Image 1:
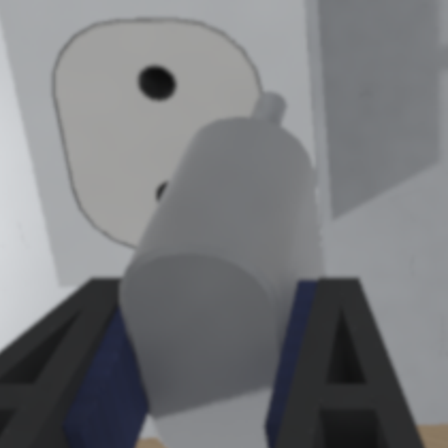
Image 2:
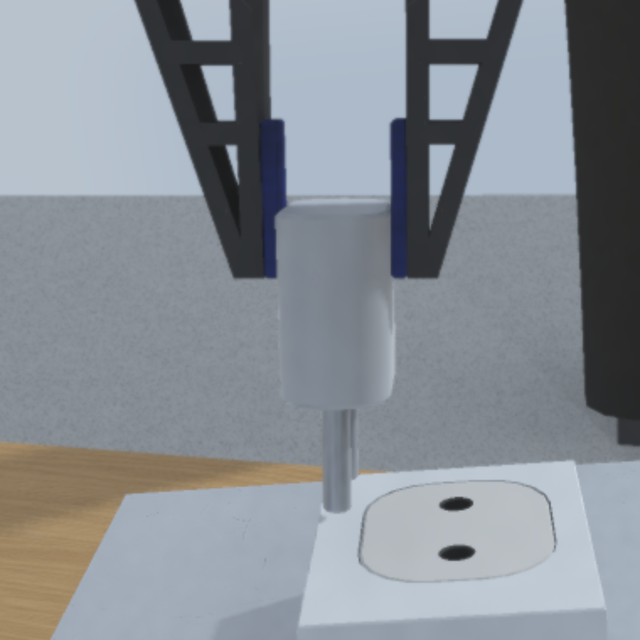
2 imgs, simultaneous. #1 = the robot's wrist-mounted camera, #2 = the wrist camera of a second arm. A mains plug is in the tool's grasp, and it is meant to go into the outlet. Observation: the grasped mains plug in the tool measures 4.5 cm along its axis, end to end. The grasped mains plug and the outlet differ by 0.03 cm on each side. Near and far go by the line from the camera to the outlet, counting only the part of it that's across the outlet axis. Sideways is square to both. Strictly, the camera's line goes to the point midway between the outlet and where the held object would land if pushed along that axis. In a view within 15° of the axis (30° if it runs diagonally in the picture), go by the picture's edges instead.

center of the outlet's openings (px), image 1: (165, 141)
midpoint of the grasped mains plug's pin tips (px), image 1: (279, 159)
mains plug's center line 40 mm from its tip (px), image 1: (222, 339)
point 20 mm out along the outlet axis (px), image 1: (134, 197)
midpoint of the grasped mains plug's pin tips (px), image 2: (341, 493)
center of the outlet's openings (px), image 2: (456, 527)
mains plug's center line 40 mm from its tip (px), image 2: (337, 241)
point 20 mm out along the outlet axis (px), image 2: (447, 410)
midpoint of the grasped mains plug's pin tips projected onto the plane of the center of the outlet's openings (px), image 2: (345, 532)
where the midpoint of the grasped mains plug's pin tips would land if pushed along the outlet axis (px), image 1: (283, 142)

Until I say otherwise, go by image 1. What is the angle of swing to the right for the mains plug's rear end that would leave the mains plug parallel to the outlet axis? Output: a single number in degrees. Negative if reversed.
1

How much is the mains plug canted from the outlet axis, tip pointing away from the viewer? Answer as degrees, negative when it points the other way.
-9

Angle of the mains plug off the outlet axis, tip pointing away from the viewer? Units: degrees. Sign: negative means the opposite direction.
-9
